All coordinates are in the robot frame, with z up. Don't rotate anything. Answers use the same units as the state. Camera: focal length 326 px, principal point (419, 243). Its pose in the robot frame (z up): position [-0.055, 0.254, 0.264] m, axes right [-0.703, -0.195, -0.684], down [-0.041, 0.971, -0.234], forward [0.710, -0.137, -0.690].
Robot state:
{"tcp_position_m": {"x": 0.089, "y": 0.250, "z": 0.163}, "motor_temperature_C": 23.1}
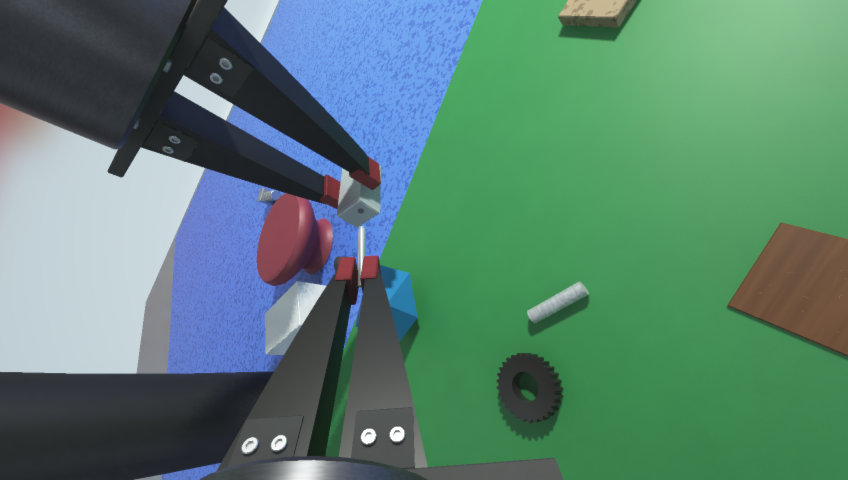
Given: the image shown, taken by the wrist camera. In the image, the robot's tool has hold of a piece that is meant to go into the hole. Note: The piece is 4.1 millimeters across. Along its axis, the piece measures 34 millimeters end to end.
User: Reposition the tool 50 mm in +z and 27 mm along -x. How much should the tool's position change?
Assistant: {"x": -0.027, "y": 0.000, "z": 0.050}
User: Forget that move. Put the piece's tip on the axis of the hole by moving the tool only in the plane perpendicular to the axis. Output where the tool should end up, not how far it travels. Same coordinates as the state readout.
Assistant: {"x": 0.089, "y": 0.250, "z": 0.164}
